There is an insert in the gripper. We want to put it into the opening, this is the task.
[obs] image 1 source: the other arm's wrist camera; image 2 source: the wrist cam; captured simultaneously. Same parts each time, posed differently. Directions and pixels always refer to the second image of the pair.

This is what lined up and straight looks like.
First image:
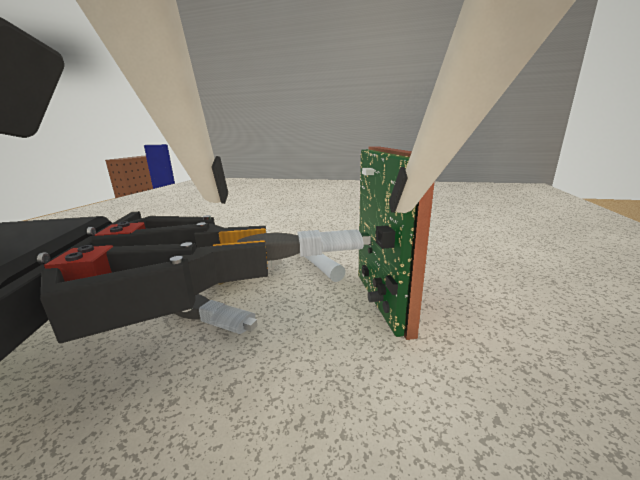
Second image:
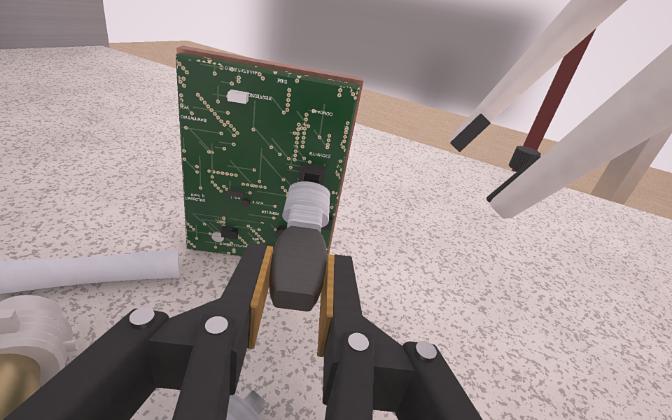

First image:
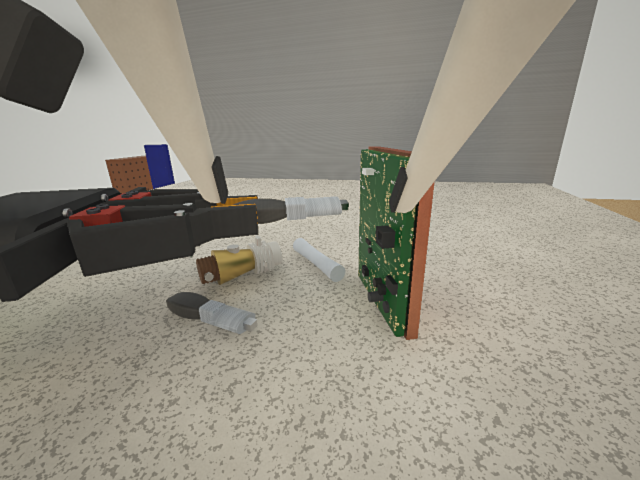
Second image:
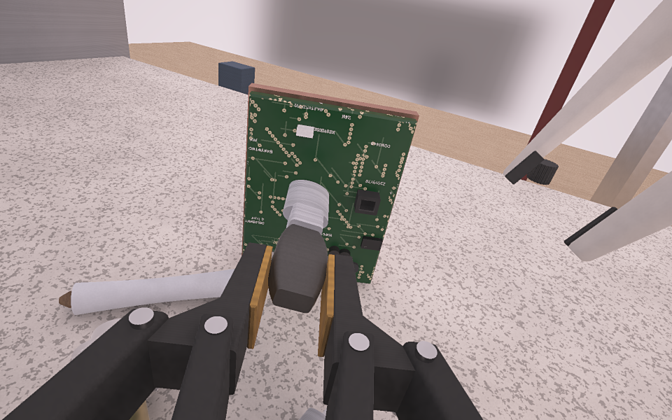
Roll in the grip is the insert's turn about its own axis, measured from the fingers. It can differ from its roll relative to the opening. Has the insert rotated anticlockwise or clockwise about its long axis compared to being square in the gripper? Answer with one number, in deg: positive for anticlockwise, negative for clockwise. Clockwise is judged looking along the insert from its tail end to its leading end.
-11
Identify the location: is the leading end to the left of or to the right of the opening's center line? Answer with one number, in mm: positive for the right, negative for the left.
-26.0
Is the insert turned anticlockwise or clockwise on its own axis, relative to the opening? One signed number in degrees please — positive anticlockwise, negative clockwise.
-11
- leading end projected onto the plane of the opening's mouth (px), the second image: (311, 174)
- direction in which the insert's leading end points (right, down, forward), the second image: [0.00, -0.52, 0.85]
